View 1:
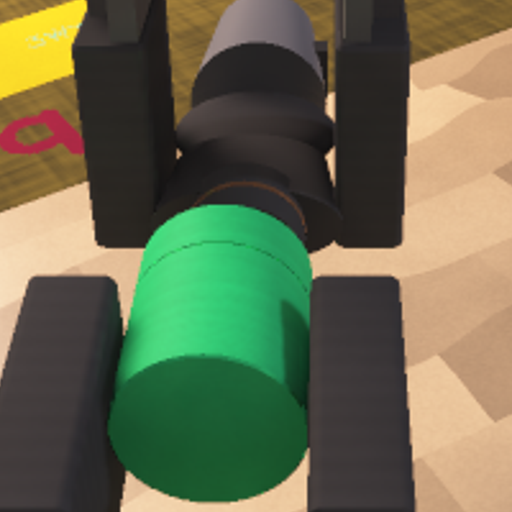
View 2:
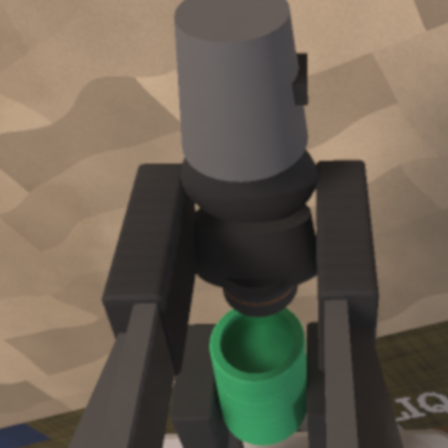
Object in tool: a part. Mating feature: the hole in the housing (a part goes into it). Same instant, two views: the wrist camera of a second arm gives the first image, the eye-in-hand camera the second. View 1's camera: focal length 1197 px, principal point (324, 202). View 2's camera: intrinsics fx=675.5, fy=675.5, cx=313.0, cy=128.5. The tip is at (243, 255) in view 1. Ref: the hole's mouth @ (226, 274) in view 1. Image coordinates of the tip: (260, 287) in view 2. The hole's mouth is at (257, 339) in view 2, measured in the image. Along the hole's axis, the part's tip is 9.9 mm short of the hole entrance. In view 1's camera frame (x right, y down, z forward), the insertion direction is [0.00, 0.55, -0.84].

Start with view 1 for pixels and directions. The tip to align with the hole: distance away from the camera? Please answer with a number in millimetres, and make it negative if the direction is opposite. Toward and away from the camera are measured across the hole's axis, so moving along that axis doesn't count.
-4.4
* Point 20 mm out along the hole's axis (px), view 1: (238, 175)
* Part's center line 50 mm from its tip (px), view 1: (263, 61)
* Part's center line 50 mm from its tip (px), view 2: (237, 63)
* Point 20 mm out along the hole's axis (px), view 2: (249, 272)
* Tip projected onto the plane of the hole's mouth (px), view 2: (264, 318)
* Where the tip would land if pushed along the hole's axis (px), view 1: (238, 308)
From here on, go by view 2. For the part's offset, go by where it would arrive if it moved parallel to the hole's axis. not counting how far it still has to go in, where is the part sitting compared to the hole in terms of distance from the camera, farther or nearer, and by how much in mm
farther, 4.4 mm
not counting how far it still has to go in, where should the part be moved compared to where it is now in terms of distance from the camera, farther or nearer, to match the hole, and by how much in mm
nearer, 4.4 mm
